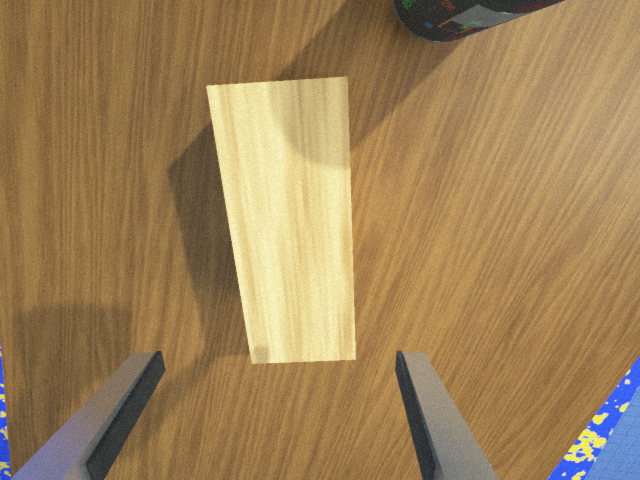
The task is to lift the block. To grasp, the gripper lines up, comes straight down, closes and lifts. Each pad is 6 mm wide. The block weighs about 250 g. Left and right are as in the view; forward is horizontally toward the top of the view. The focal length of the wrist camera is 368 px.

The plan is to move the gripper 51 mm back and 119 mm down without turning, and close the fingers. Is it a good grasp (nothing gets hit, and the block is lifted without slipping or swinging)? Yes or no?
Yes

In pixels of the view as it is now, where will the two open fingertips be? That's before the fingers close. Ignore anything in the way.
(254, 294) and (353, 294)

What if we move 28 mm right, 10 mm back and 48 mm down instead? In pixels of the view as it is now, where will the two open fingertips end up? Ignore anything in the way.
(287, 297) and (442, 296)

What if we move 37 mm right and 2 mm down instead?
(305, 355) and (534, 355)

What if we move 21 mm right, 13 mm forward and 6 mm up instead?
(232, 334) and (492, 333)
